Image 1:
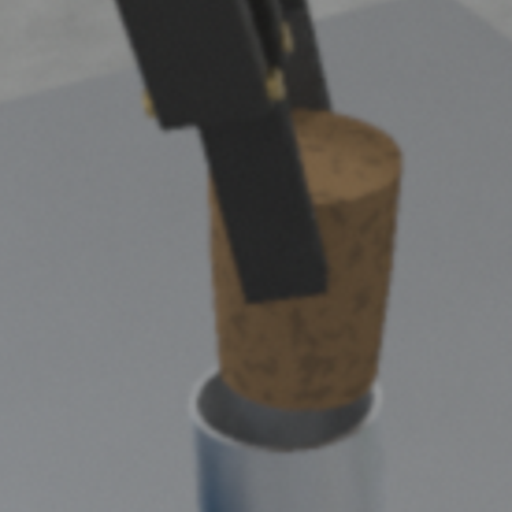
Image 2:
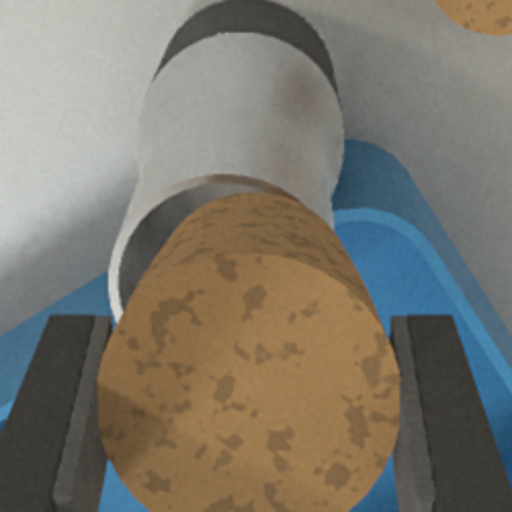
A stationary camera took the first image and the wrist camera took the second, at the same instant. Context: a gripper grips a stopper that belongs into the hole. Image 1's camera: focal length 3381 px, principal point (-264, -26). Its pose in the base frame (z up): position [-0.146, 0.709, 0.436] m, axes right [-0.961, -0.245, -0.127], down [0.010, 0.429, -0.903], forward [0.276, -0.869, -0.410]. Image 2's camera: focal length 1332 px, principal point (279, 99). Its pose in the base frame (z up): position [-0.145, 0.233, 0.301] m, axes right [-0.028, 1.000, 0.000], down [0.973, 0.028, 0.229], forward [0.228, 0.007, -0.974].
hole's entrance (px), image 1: (285, 399)
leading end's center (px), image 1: (297, 367)
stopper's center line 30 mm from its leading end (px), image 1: (302, 208)
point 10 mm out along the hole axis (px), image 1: (281, 347)
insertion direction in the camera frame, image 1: [0.13, 0.90, 0.41]
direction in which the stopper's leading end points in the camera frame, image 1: [0.05, 0.90, 0.44]
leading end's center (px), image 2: (254, 289)
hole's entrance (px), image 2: (224, 285)
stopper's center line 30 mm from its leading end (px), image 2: (250, 368)
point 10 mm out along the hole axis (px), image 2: (221, 313)
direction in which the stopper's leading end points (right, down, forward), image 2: [-0.01, -0.15, 0.99]
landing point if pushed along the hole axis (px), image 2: (255, 265)
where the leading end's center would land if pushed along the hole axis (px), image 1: (300, 413)
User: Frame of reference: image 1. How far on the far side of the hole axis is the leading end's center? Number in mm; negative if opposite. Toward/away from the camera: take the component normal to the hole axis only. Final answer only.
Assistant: -4.5
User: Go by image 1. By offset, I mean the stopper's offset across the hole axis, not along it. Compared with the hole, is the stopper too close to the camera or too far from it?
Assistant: Too close
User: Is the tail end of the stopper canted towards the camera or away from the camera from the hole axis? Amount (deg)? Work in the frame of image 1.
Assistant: towards, 1°
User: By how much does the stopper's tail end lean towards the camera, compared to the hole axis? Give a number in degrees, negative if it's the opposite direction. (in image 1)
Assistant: 1
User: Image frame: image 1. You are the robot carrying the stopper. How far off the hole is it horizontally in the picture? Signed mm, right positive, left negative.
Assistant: +2.4 mm
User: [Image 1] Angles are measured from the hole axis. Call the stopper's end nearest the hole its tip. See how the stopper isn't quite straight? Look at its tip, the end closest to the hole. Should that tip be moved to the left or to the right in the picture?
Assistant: Right
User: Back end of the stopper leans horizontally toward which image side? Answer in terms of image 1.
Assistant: Right
